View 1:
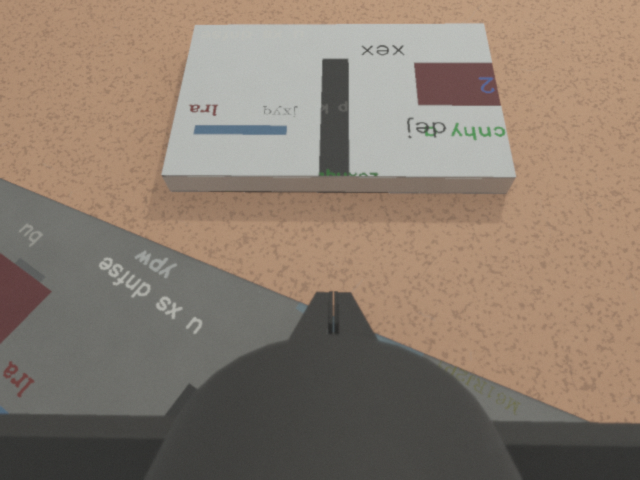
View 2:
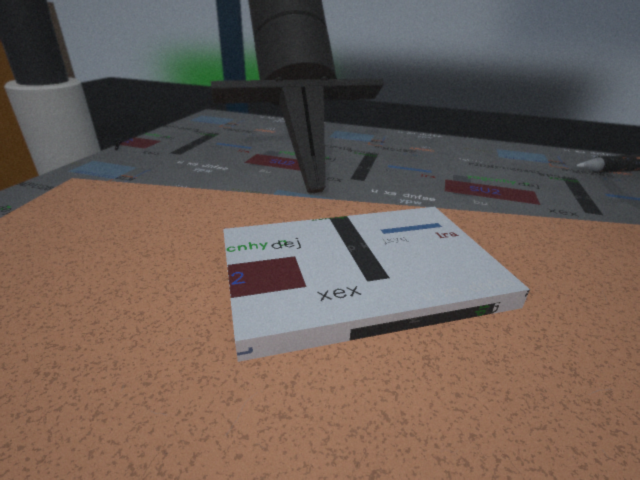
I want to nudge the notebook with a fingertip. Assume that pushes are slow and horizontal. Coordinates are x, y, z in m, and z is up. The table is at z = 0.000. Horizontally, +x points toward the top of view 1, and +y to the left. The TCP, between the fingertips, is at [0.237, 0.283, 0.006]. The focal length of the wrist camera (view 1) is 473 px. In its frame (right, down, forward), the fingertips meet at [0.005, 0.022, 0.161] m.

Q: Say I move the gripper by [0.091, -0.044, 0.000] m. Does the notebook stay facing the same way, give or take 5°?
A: No.

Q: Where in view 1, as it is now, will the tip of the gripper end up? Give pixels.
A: [434, 102]

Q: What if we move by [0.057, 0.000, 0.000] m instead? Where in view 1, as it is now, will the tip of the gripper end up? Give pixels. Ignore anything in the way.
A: [331, 167]
